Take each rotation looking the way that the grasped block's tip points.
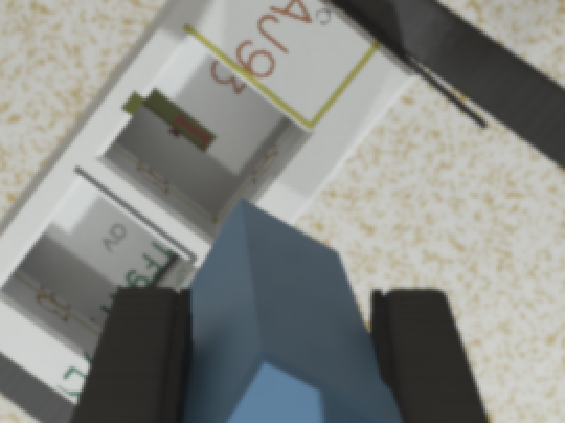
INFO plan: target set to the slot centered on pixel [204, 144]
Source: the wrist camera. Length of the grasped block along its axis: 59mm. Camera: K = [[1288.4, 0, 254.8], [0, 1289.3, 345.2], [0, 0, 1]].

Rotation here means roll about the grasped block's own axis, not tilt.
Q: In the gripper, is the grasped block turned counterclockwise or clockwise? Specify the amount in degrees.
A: clockwise, 30°
